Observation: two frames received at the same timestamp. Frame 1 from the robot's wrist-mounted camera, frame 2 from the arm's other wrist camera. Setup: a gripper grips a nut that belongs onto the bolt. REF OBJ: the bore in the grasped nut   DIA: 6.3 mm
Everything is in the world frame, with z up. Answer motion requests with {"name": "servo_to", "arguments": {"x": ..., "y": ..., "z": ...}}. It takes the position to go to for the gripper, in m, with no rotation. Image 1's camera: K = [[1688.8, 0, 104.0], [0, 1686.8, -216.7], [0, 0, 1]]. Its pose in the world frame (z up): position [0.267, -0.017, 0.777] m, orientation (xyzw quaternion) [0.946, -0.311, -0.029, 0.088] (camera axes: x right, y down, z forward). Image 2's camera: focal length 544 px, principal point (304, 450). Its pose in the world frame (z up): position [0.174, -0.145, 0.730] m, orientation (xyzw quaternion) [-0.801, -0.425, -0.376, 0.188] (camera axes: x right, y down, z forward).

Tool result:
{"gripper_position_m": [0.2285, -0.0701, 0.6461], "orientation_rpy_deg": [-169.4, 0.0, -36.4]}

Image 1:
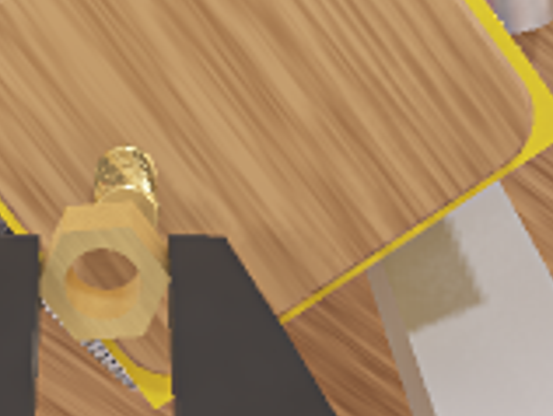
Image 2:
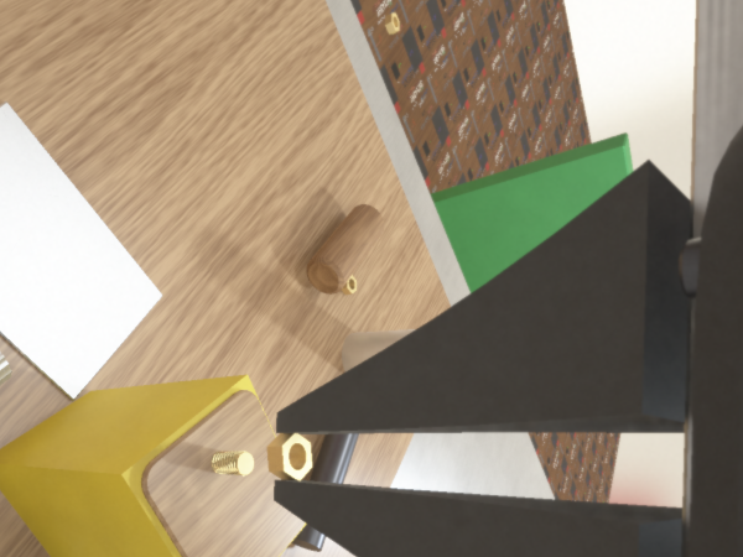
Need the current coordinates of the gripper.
[0.2285, -0.0701, 0.6461]
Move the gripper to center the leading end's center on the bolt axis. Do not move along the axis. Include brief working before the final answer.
Now at [0.2285, -0.0701, 0.6461]
Move by [0.0007, -0.0022, 0.0000]
x: 0.2285 + 0.0007 = 0.2292
y: -0.0701 - 0.0022 = -0.0723
z: 0.6461 + 0.0000 = 0.6461
=> {"name": "servo_to", "arguments": {"x": 0.2292, "y": -0.0723, "z": 0.6461}}
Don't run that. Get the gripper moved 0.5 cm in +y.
{"name": "servo_to", "arguments": {"x": 0.2285, "y": -0.0651, "z": 0.6461}}
